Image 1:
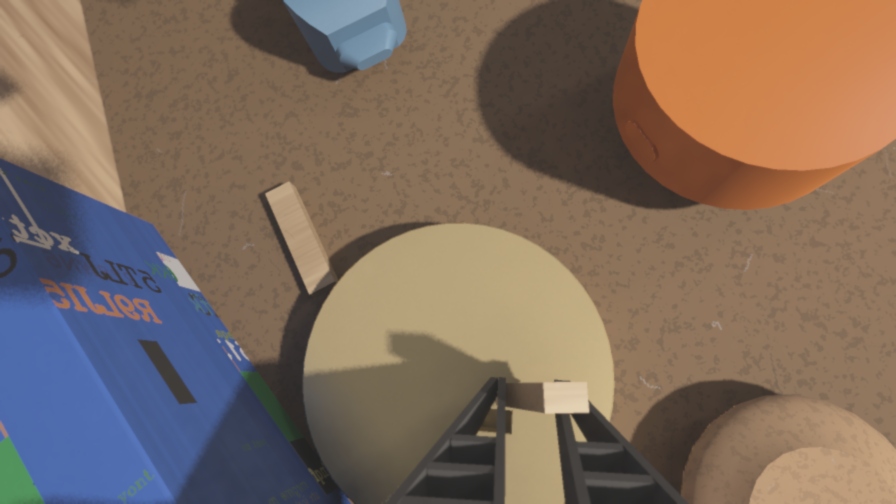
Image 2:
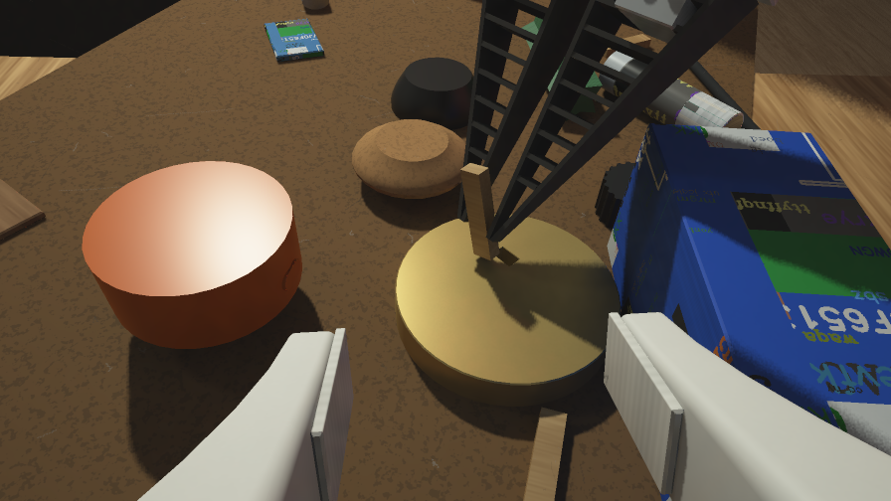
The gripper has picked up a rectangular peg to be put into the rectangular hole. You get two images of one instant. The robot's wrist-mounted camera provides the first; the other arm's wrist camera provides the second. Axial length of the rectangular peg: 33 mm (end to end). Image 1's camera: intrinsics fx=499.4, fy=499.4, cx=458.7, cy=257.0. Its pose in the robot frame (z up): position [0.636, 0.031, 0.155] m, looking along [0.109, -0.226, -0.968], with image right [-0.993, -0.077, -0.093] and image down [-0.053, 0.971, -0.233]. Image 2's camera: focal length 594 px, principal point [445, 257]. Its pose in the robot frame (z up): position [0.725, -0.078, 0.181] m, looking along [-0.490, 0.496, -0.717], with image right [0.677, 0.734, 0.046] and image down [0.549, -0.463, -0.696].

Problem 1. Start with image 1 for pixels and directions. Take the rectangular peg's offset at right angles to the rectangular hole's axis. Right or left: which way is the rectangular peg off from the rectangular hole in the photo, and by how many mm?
Right, 4.1 mm
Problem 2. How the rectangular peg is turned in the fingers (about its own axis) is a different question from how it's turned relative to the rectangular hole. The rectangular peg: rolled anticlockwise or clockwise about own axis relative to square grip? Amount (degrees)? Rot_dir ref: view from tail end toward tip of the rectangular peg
4° anticlockwise
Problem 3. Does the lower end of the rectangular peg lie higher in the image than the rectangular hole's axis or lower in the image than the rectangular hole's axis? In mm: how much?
6.0 mm higher
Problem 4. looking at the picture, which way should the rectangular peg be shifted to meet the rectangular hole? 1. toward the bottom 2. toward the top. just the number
1
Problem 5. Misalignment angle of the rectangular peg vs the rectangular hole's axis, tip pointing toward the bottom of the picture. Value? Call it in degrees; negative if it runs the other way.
1
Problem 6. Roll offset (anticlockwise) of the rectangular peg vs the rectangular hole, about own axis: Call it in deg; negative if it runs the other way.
5
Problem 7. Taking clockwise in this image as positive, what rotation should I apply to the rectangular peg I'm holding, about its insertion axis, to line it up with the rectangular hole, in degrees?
+5°
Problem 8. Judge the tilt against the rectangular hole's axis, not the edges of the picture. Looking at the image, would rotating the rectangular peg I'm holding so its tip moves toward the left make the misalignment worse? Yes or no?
Yes
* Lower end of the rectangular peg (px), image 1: [511, 393]
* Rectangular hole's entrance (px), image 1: [494, 420]
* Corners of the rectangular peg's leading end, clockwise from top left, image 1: [495, 383], [527, 382], [528, 404], [496, 405]
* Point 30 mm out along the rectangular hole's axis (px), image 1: [489, 435]
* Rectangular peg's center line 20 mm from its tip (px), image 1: [540, 395]
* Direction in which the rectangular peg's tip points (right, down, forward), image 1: [-0.17, 0.24, 0.95]
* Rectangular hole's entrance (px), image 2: [506, 256]
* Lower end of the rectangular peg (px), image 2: [486, 253]
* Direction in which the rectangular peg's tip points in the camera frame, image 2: [0.16, 0.80, 0.58]
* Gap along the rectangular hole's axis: 2.6 mm
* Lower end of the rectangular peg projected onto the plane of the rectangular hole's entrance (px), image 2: [485, 258]
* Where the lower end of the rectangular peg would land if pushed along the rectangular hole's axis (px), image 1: [511, 393]
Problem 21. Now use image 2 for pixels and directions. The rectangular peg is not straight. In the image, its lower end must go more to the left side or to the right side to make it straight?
left
